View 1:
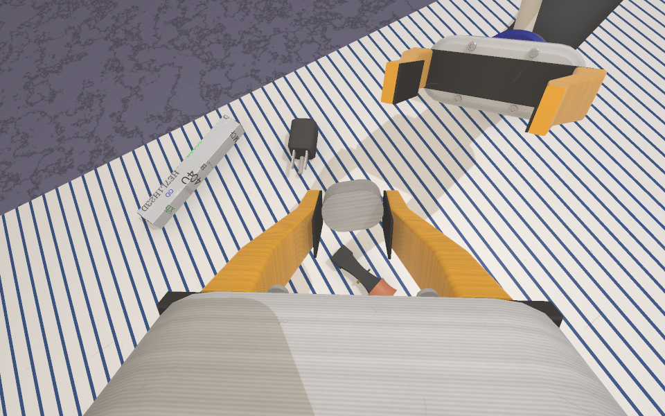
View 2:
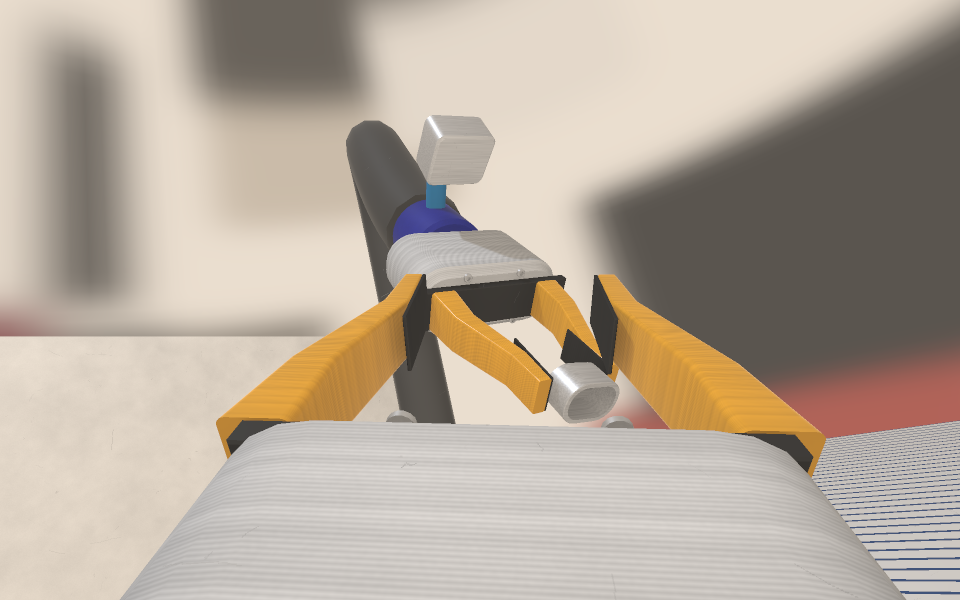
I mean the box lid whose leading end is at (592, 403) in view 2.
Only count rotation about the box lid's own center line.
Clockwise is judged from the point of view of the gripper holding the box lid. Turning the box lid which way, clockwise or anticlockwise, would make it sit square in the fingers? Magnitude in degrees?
10° clockwise
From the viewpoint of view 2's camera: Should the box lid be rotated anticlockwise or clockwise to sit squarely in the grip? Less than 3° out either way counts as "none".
Anticlockwise
